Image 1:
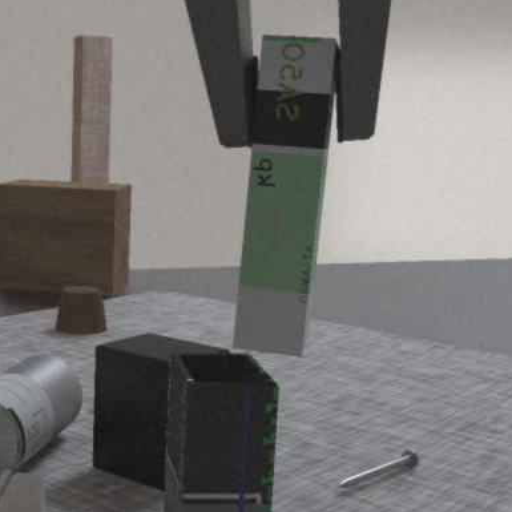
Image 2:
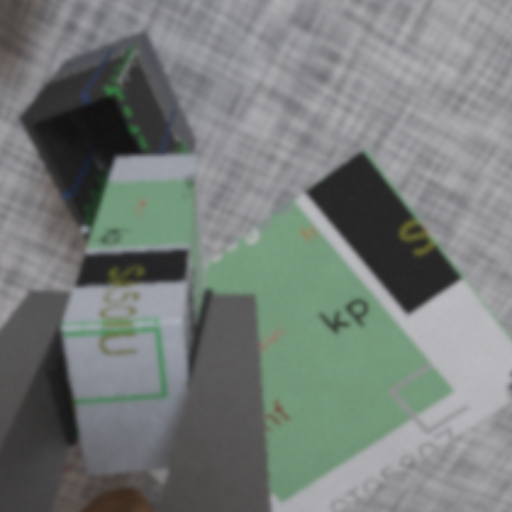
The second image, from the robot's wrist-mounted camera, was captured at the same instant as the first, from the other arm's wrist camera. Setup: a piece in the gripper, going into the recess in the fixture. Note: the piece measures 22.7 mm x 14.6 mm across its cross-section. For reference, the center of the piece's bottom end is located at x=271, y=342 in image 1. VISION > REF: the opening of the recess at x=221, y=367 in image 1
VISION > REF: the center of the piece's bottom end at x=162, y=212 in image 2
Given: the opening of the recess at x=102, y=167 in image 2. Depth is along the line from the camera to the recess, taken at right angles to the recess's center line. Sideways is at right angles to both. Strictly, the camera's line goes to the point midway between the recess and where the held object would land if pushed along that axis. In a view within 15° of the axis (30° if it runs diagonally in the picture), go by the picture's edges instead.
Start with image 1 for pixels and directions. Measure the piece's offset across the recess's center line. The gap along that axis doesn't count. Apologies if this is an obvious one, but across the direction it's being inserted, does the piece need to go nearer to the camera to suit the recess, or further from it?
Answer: further
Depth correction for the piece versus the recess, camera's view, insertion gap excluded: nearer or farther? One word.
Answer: farther
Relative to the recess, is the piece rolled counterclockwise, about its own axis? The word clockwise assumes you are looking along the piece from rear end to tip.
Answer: No
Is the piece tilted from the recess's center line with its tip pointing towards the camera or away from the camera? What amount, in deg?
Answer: 1° towards
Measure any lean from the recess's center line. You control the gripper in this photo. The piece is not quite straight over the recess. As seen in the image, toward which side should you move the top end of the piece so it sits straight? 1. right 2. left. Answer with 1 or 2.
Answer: 2
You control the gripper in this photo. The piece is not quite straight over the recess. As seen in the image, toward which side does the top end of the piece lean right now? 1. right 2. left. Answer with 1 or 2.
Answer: 1
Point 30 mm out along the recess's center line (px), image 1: x=227, y=240
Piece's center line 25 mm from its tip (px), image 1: x=283, y=231
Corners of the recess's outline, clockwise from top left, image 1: x=178, y=354, x=245, y=354, x=269, y=382, x=194, y=382
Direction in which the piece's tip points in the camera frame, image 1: [-0.07, 0.98, 0.18]
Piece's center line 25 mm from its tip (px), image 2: x=153, y=267
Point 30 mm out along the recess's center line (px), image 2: x=74, y=229
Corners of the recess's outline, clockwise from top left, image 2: x=31, y=124, x=113, y=94, x=168, y=208, x=92, y=236
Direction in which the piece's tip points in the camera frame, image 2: [-0.14, -0.45, 0.88]
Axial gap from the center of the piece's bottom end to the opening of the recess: 0.0086 m
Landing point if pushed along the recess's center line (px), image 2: x=166, y=195
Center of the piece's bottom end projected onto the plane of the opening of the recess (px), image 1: x=269, y=379
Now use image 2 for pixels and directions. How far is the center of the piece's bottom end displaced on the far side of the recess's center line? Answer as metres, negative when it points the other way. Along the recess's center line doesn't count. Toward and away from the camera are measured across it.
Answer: +0.0010
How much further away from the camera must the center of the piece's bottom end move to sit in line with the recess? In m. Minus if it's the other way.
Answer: -0.0010
